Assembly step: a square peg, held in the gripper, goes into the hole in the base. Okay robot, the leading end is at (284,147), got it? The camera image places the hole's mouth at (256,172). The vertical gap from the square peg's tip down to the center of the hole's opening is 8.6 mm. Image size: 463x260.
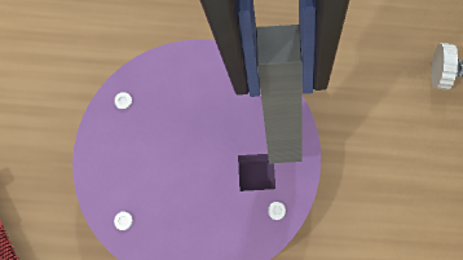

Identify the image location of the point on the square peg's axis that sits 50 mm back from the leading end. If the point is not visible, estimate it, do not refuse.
(279,56)
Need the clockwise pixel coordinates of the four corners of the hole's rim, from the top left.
(237,155), (273,153), (275,189), (239,191)
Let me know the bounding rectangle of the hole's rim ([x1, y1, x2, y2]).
[237, 153, 275, 191]
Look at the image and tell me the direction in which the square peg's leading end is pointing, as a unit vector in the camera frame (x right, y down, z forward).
[0.02, 0.49, 0.87]
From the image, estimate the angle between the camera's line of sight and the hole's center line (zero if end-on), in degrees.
9 degrees
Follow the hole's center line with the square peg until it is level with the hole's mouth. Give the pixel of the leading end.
(281,153)
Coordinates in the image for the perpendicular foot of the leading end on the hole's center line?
(258,167)
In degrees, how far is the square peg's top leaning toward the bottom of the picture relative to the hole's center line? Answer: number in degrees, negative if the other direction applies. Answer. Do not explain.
-11
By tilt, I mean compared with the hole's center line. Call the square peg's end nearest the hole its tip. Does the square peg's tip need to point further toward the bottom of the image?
No
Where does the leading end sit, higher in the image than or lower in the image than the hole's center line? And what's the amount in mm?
Higher, 5.3 mm
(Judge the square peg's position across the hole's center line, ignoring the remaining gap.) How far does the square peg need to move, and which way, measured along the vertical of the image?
5.3 mm toward the bottom
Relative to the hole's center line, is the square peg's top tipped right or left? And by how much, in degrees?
Left, 6 degrees
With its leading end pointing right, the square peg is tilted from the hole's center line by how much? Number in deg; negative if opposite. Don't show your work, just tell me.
6
